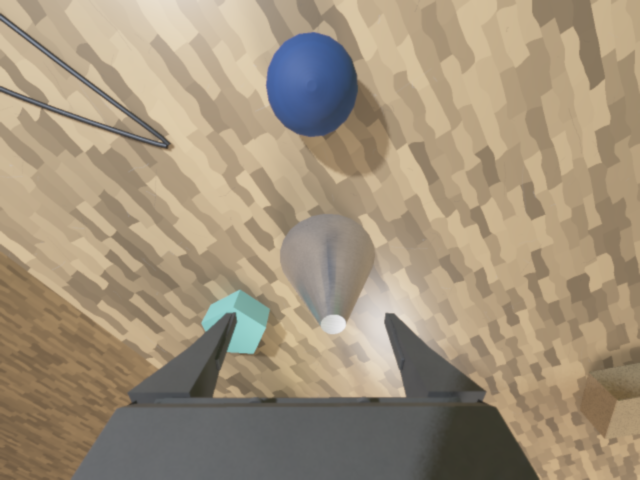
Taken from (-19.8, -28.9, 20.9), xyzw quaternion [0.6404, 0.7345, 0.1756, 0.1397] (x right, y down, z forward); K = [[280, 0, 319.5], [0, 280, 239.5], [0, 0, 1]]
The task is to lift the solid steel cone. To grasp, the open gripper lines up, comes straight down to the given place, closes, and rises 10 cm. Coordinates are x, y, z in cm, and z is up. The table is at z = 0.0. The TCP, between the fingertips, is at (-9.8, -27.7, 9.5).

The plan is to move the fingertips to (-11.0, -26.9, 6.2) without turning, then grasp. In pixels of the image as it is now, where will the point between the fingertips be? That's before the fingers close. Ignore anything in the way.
(328, 267)

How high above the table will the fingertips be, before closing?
6.2 cm

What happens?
The fingers miss it, and close on air.

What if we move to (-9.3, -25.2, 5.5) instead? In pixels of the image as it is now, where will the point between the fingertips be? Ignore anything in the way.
(348, 285)

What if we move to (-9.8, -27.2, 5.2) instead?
(320, 274)

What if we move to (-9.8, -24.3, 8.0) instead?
(370, 304)

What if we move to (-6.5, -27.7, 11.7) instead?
(302, 398)
